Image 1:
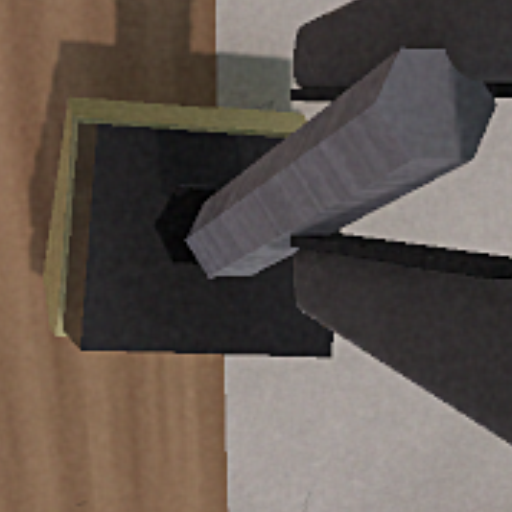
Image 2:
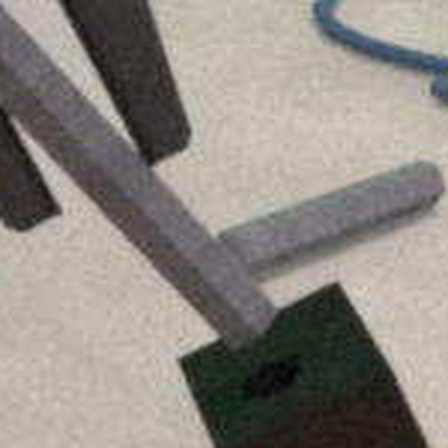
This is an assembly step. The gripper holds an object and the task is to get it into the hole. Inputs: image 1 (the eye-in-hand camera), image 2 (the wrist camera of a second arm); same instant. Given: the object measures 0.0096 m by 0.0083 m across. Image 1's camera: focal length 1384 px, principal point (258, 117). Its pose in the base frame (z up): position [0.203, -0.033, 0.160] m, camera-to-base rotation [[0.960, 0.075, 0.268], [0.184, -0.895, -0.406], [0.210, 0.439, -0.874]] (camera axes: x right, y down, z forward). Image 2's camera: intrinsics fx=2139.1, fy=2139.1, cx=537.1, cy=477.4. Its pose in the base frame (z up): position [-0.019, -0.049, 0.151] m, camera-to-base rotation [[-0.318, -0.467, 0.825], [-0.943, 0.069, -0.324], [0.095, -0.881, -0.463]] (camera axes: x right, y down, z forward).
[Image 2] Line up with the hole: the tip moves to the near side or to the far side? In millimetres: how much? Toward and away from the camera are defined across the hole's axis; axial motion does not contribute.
1.4 mm to the near side
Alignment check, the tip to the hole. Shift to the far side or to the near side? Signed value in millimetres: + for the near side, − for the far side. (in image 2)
1.4
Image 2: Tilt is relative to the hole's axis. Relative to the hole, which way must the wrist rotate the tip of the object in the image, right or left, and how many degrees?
Left, 15 degrees
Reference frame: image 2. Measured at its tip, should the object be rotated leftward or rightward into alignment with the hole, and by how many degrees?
Leftward, 15°
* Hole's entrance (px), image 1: (198, 226)
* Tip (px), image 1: (227, 239)
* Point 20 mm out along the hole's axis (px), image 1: (243, 241)
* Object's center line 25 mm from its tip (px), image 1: (296, 194)
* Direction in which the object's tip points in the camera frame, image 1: [-0.28, 0.25, 0.93]
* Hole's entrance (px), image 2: (271, 376)
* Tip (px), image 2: (250, 323)
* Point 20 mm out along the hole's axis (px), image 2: (210, 256)
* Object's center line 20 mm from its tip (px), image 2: (155, 220)
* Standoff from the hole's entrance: 7.9 mm
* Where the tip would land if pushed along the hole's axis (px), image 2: (274, 370)
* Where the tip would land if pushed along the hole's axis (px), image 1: (210, 233)
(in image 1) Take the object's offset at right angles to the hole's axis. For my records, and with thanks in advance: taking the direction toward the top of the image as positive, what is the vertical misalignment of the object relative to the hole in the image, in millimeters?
-0.8 mm
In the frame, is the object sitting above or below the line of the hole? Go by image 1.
Below
